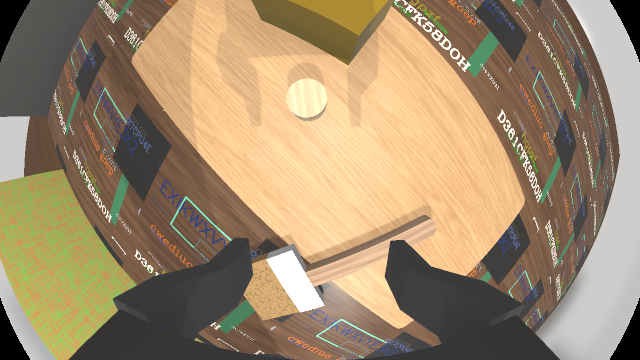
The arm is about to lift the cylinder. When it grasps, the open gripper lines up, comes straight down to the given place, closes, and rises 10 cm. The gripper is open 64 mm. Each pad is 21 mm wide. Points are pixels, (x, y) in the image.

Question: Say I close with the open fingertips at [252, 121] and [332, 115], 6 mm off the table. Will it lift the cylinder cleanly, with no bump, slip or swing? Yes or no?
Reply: Yes
